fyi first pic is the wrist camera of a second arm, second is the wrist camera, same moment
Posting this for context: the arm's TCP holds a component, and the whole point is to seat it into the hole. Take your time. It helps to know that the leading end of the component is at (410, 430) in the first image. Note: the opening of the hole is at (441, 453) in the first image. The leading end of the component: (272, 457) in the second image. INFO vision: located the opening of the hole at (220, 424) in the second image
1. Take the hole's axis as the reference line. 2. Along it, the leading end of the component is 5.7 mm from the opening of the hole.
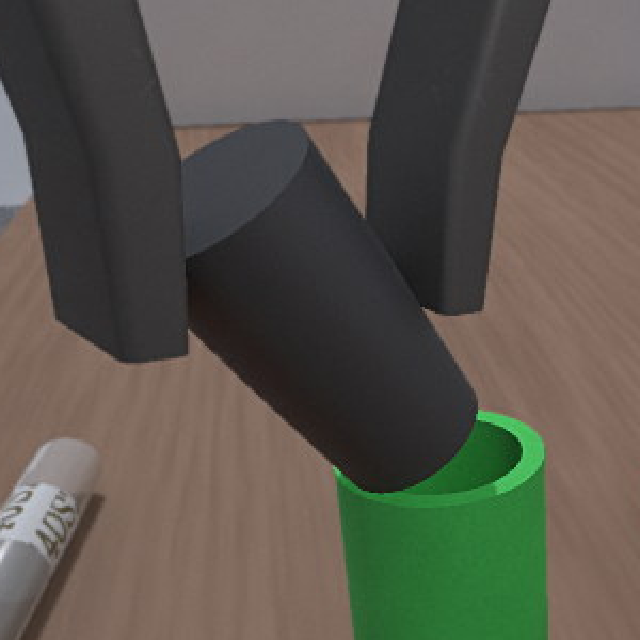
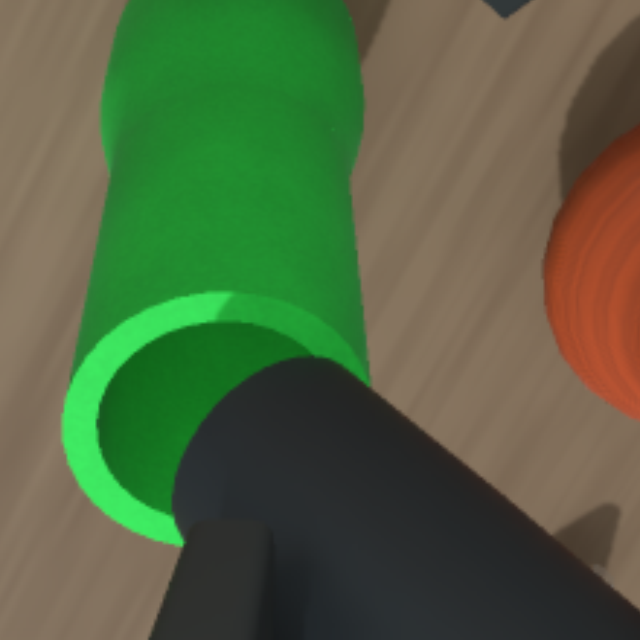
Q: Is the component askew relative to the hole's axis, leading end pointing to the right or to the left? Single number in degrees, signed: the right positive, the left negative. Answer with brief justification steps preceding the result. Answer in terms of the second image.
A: Leading end at (272, 457)
20 mm back along its center line: (392, 587)
If it were straight, that would be at (272, 620)
The difference has a component of 121.1 px to the right
At about 11.72 px/mm, that's 121.1 / 11.72 = 10.3 mm
Its back end leans asin(10.3 / 20) = 31° that way, so its leading end points to the left
=> -31
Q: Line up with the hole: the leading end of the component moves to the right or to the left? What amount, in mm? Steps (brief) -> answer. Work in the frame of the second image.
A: Leading end at (272, 457), hole at (220, 424)
Gap along the axis ≈ 5.7 mm
Pushed straight in, it lands at (271, 418)
Its miss has a component of 51.8 px to the right
Scale that way ≈ 10.06 px/mm
Offset = 51.8 / 10.06 = 5.1 mm
=> Left, 5.1 mm
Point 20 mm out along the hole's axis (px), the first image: (432, 328)
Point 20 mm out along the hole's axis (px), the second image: (213, 576)
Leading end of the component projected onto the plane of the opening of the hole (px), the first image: (413, 466)
